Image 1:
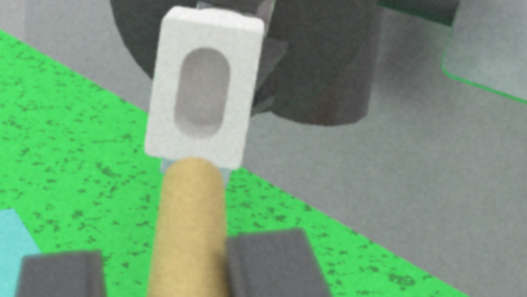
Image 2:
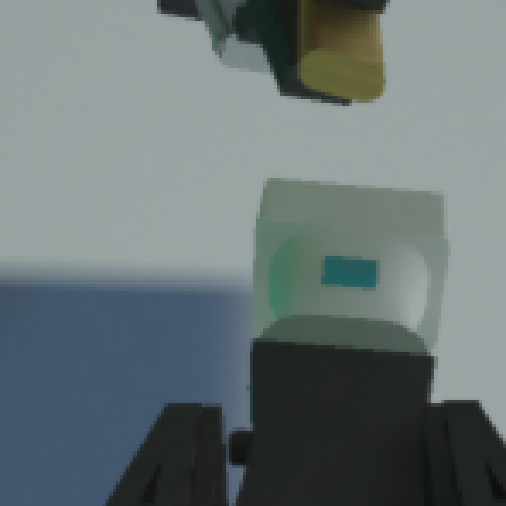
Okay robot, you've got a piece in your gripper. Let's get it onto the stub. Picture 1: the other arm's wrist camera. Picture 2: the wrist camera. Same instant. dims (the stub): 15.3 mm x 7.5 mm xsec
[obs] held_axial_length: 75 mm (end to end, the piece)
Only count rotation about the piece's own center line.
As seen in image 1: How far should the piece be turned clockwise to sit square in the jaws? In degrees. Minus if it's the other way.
5

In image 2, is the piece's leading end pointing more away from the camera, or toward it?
away
